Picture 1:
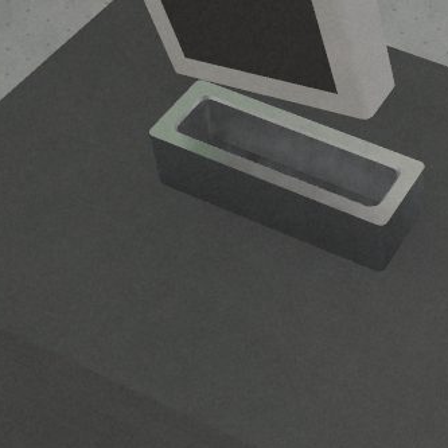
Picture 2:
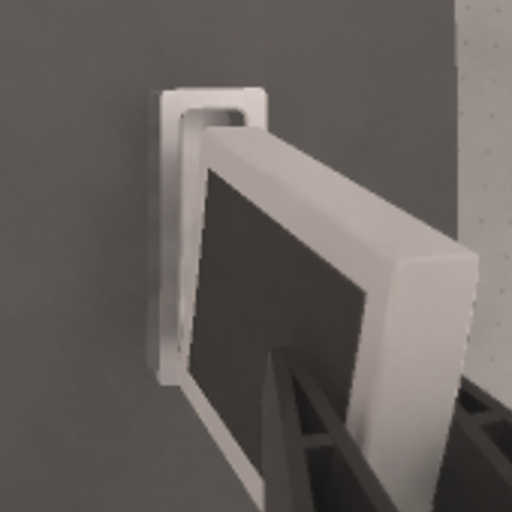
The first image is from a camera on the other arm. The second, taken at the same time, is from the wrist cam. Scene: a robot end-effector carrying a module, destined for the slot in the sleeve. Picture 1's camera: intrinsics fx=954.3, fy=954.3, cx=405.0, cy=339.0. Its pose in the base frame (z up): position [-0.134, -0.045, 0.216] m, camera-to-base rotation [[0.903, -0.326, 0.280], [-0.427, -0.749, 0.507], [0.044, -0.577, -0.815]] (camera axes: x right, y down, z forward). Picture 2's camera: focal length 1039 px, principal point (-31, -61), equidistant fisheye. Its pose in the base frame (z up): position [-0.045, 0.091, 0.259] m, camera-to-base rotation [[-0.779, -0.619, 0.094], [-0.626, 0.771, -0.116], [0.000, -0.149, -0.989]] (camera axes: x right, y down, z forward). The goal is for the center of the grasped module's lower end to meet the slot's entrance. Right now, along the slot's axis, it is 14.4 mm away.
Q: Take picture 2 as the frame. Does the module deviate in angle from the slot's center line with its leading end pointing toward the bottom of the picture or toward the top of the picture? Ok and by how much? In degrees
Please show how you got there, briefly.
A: Leading end at (220, 260)
50 mm back along its center line: (357, 400)
If it were straight, that would be at (326, 327)
The difference has a component of 78.9 px toward the bottom of the picture
At about 8.59 px/mm, that's 78.9 / 8.59 = 9.2 mm
Its tail end leans asin(9.2 / 50) = 11° that way, so its leading end points toward the top of the picture
=> 11° up
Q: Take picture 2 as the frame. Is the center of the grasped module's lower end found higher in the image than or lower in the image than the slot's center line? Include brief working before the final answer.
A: Leading end at (220, 260), slot at (214, 238)
Gap along the axis ≈ 14.4 mm
Pushed straight in, it lands at (200, 247)
Its miss has a component of 7.9 px toward the bottom of the picture
Scale that way ≈ 5.81 px/mm
Offset = 7.9 / 5.81 = 1.4 mm
=> Lower
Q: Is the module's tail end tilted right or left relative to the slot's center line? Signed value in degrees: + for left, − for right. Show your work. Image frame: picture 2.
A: Leading end at (220, 260)
50 mm back along its center line: (357, 400)
If it were straight, that would be at (326, 327)
The difference has a component of 37.7 px right
At about 8.43 px/mm, that's 37.7 / 8.43 = 4.5 mm
Its tail end leans asin(4.5 / 50) = 5° that way, so its leading end points left
=> -5
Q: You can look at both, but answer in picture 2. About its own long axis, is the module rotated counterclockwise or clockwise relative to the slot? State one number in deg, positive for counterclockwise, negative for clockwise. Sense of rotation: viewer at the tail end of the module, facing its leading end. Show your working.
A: Across its leading end, its midline runs from (206, 381) to (232, 129)
Matched to the slot, that would run from (210, 380) to (227, 129)
So it's rolled about 2° clockwise
=> -2
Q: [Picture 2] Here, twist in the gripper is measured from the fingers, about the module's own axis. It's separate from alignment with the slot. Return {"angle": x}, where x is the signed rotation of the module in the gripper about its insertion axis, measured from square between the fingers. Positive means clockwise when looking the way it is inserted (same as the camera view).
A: {"angle": 3}
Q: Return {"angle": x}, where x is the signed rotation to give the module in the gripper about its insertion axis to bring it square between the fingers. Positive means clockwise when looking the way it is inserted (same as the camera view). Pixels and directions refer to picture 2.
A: {"angle": -3}
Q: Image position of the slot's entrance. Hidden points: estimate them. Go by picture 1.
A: (286, 148)
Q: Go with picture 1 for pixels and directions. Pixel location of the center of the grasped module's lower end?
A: (281, 78)
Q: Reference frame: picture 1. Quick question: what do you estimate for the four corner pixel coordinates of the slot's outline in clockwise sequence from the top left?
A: (204, 94), (401, 169), (374, 207), (173, 128)
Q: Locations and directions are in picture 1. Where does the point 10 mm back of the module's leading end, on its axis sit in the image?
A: (266, 32)
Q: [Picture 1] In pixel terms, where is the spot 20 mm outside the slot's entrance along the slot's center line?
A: (279, 63)
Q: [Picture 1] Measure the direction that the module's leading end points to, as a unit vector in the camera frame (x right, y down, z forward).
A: [0.16, 0.57, 0.81]
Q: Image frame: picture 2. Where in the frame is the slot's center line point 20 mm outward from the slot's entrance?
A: (244, 256)
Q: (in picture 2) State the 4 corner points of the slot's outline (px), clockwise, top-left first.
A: (182, 111), (245, 109), (242, 361), (180, 365)
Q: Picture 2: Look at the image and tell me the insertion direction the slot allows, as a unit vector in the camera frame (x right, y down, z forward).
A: [0.00, 0.15, 0.99]
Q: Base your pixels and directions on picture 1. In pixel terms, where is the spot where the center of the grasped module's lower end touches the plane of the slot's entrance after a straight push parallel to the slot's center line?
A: (286, 138)
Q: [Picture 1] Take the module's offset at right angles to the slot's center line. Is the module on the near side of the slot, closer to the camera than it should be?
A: No
